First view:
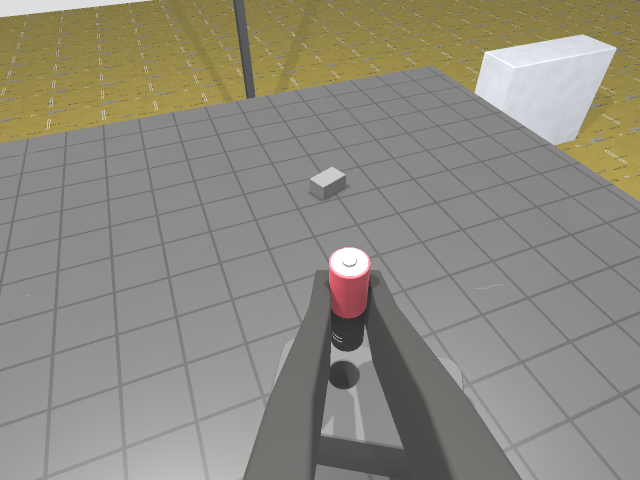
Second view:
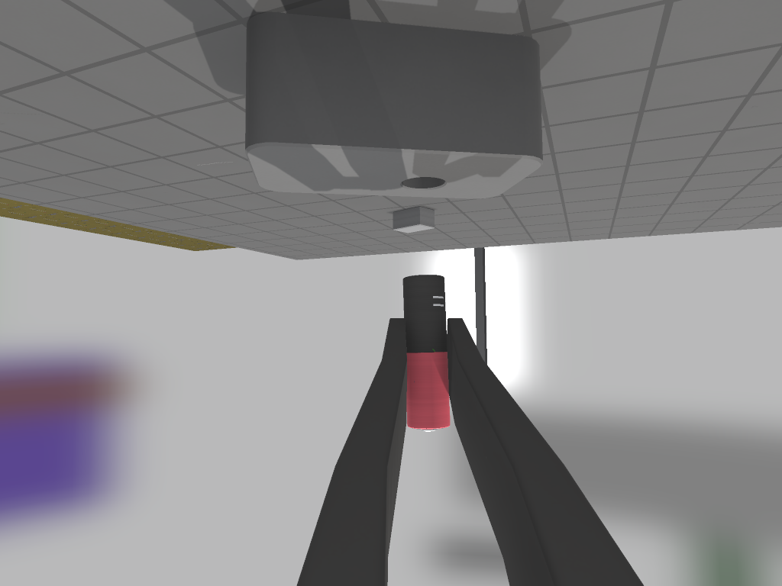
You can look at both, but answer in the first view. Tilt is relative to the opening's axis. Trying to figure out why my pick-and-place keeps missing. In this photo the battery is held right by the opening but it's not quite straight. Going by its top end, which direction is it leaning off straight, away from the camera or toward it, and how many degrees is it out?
Toward the camera, 3°
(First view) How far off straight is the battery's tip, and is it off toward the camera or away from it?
3°, away from the camera
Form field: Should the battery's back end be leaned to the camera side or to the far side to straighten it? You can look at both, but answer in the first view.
The back end should be leaned 3° to the far side.
